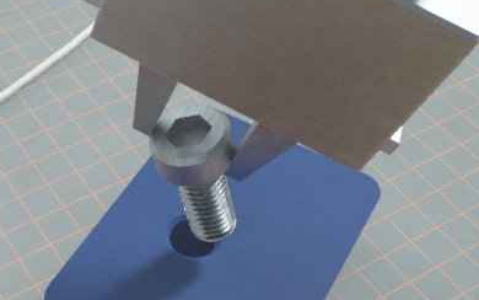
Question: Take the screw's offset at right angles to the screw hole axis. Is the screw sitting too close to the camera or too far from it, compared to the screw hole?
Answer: Too close
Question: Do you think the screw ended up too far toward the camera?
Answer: Yes
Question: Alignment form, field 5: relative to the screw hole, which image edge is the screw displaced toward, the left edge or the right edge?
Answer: Right edge
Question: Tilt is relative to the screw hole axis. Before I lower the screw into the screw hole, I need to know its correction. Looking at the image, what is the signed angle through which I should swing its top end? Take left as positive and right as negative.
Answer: -18°
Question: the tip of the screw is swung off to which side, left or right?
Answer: right
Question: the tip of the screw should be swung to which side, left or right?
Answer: left
